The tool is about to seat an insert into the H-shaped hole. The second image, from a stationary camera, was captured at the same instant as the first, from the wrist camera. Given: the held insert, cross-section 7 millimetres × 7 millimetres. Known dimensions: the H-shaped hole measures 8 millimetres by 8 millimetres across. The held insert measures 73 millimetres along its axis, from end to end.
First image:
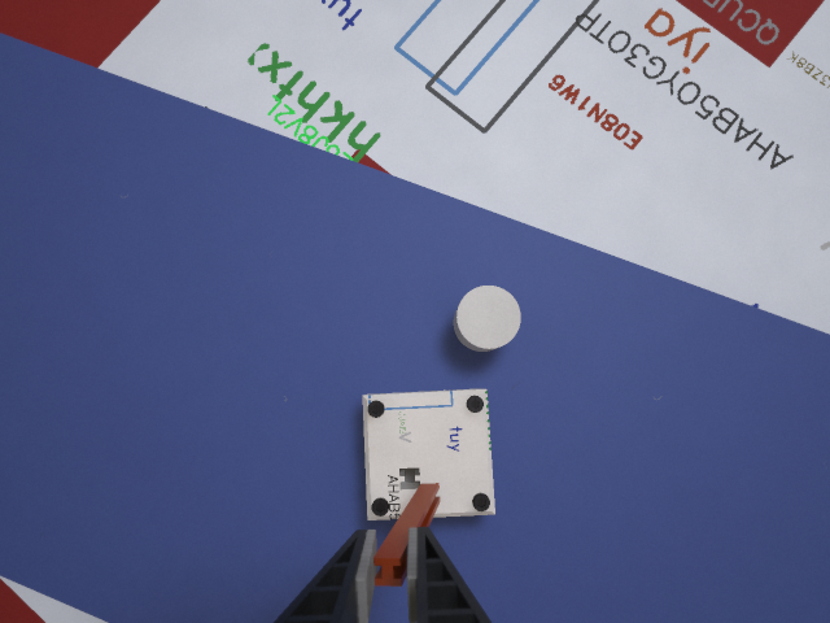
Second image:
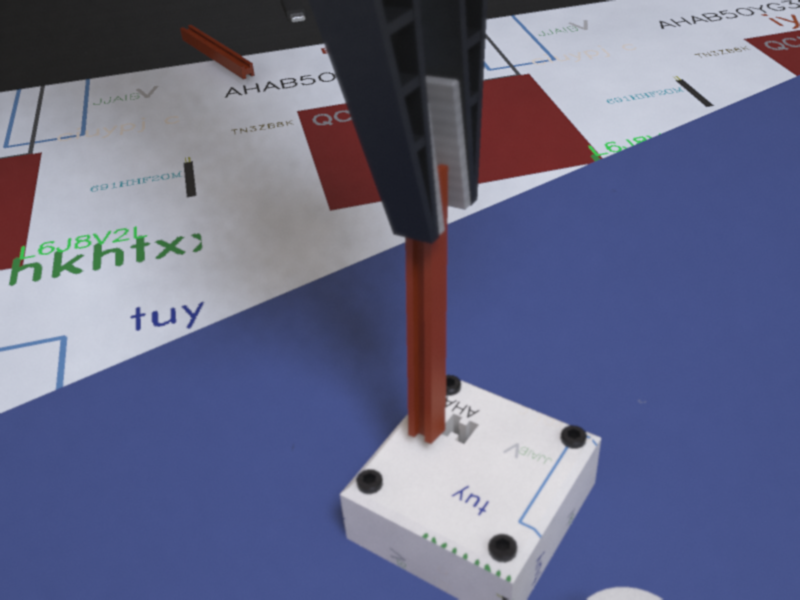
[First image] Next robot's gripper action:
Swing the insert's tail end 10 degrees right and 4 degrees up in the image, pivoting on its leading end. Shift the insert 8.0 mm left and 4.6 mm up in the image. Then slide it straight in.
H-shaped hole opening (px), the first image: [409, 478]
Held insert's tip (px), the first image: [430, 492]
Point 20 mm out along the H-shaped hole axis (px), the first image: [408, 488]
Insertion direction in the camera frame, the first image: [0.02, 0.11, 0.99]
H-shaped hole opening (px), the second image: [458, 428]
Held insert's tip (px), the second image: [426, 433]
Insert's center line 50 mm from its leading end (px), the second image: [426, 260]
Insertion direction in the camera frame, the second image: [0.05, 0.77, 0.63]
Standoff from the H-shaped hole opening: 3.0 mm
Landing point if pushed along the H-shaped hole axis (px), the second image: [427, 440]
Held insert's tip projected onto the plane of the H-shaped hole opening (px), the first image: [430, 490]
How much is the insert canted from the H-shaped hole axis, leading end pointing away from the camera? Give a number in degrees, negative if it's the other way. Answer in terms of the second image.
-11
